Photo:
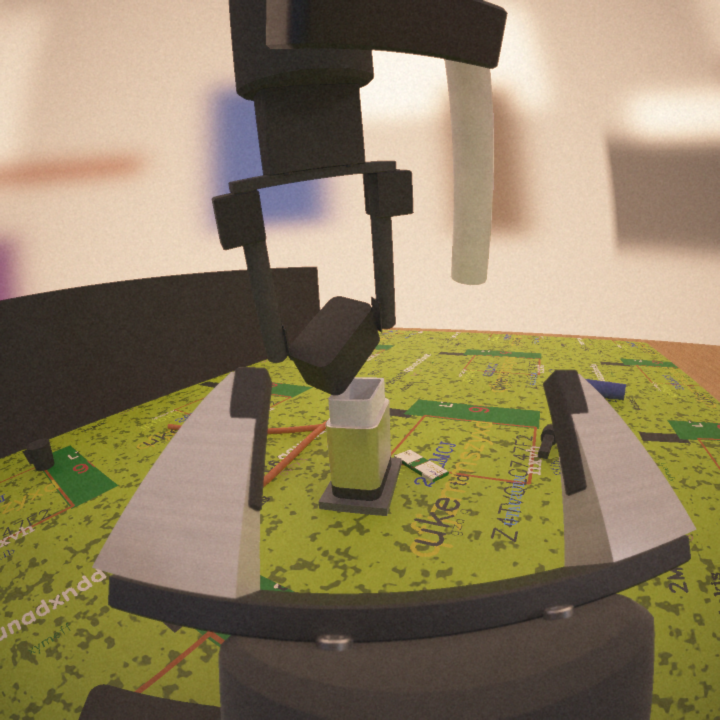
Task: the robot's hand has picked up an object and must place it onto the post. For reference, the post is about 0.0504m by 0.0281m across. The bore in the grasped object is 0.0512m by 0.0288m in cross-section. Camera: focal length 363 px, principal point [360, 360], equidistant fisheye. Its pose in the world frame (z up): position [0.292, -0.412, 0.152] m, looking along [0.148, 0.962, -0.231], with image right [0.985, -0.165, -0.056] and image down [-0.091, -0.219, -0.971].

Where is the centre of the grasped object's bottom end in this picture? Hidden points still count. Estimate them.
[342, 358]

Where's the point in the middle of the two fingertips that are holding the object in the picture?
[334, 342]

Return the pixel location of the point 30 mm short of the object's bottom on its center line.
[330, 328]

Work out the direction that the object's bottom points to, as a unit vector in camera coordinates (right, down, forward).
[0.23, 0.62, 0.75]

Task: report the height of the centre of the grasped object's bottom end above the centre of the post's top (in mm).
19.1 mm

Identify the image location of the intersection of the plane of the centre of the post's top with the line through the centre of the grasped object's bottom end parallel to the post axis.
[344, 385]

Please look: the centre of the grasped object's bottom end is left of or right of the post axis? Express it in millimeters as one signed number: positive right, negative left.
-9.1

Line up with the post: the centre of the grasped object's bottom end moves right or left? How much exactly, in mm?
Right, 9.1 mm

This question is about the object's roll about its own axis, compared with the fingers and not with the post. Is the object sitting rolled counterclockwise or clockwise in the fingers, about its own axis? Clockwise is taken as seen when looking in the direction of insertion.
Counterclockwise

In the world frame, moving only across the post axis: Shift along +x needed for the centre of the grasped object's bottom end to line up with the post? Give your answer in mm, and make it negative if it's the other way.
+8.0

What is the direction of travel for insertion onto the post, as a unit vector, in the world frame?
[0.00, 0.00, -1.00]

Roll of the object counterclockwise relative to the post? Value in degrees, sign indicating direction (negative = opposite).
-24.2

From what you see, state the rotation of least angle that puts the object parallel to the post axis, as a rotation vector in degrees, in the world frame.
[-34, 17, 0]

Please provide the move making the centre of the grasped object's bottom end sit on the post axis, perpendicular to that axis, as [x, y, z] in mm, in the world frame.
[8.0, -9.1, 0.0]

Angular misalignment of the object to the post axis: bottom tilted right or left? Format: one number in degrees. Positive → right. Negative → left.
+12.0

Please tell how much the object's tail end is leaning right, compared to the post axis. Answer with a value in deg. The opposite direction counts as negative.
-12.0

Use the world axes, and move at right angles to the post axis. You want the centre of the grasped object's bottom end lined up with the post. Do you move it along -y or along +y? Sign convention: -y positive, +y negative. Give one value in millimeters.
+9.1

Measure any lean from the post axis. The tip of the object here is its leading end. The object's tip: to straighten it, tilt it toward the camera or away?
Toward, by 36.3°.

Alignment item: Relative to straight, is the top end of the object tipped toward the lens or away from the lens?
The top end is tipped 36.3° toward the lens.

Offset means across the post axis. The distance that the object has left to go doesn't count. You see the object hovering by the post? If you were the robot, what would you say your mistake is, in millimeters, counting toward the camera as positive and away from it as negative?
-8.1 mm
